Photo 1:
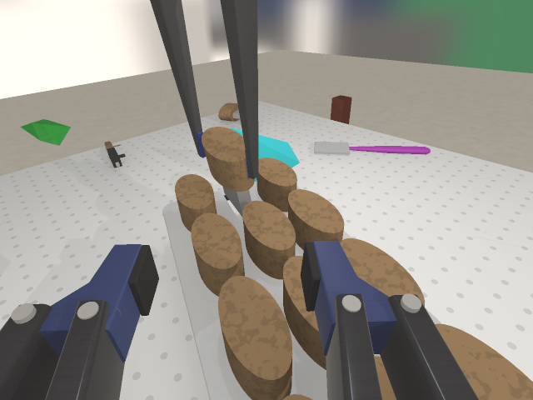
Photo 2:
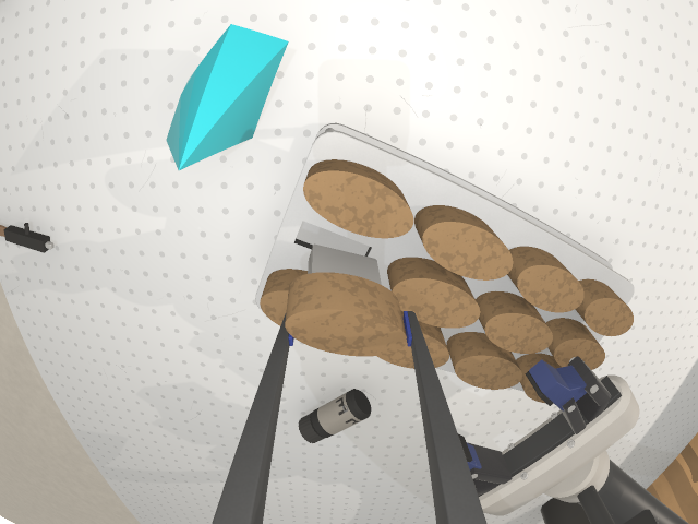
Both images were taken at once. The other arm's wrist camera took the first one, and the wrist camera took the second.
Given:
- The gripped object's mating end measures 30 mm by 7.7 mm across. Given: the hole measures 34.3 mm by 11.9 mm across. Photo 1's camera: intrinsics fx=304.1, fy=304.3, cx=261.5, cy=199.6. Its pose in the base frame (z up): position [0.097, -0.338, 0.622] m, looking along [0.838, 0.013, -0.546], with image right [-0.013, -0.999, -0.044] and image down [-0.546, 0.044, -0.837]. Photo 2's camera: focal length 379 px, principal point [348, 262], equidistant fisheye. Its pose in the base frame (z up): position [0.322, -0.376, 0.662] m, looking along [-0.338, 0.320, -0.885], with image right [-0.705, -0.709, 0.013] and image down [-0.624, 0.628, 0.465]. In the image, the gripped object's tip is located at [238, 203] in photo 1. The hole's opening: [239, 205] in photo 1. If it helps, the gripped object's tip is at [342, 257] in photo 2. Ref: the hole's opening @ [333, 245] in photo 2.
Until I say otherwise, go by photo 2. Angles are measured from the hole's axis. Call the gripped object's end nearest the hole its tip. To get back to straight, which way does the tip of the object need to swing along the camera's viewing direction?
Away from the camera
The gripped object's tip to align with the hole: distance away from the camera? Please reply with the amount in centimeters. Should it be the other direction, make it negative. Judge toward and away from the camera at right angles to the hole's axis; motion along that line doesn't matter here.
-0.37
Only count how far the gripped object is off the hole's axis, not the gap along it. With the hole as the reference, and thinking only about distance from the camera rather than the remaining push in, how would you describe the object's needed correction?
Closer to the camera
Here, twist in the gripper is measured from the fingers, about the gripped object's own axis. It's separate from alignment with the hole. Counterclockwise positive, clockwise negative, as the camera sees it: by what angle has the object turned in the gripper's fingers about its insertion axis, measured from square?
-18.3°
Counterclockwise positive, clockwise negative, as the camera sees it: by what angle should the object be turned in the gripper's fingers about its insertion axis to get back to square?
18.3°
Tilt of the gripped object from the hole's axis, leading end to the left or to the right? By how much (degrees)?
2.6° left
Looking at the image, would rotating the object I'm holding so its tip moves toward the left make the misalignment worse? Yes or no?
Yes
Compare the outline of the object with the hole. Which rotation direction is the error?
Counterclockwise
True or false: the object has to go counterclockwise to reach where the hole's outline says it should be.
False.
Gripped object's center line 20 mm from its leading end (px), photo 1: [233, 179]
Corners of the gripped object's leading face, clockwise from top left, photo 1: [225, 194], [234, 190], [253, 213], [242, 217]
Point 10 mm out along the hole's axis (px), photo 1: [237, 192]
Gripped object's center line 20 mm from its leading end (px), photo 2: [344, 286]
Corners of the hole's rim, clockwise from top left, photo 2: [302, 220], [372, 247], [361, 268], [293, 242]
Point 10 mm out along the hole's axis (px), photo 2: [332, 254]
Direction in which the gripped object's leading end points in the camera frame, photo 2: [-0.05, -0.60, 0.80]
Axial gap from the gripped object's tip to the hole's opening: 0.53 cm
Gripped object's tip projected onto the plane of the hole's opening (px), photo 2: [342, 252]
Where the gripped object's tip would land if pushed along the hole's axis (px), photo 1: [239, 209]
